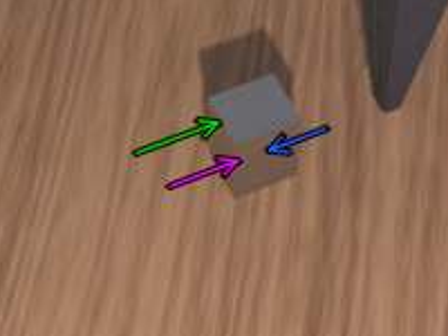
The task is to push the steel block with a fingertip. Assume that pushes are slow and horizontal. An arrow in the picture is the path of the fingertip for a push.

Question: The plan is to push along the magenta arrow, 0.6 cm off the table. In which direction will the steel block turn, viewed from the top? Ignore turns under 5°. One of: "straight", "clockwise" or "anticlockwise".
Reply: straight
